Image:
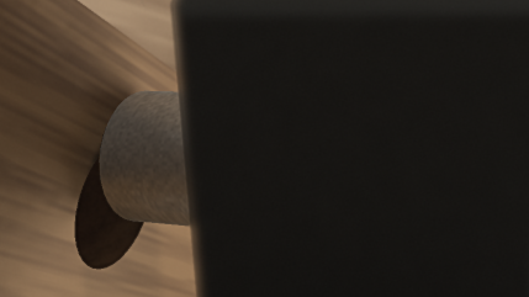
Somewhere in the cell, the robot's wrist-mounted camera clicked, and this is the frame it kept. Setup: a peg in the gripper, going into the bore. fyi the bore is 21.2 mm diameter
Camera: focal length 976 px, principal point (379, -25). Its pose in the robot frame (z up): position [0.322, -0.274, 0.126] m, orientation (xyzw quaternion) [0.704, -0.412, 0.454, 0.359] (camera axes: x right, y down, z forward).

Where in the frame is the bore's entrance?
(116, 202)

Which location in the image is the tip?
(137, 154)

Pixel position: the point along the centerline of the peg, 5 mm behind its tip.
(163, 156)

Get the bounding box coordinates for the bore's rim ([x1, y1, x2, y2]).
[74, 137, 153, 269]

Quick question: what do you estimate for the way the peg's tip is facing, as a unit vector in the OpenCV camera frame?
[-0.91, 0.03, 0.41]

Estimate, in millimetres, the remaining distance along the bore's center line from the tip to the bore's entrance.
4.1 mm

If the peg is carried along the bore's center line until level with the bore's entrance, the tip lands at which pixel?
(115, 149)

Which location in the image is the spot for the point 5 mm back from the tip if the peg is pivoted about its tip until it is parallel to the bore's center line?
(164, 161)

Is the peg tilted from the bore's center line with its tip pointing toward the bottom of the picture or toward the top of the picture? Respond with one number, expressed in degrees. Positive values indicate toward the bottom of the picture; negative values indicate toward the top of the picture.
7.2

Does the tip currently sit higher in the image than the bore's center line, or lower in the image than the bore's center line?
Higher

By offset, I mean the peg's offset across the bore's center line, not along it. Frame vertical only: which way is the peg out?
Toward the top

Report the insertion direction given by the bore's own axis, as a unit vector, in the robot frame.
[0.00, 0.00, -1.00]

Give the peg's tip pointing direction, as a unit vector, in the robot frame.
[-0.11, -0.14, -0.98]

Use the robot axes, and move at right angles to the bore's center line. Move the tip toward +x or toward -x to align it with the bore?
-x

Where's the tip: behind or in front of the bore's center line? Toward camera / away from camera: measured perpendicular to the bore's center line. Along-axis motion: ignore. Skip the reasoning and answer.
In front

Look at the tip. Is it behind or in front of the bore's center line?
In front

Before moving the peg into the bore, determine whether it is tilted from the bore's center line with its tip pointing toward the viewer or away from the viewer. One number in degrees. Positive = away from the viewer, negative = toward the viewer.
7.3

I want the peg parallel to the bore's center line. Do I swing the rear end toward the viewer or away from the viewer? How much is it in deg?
Away, 7.3 degrees
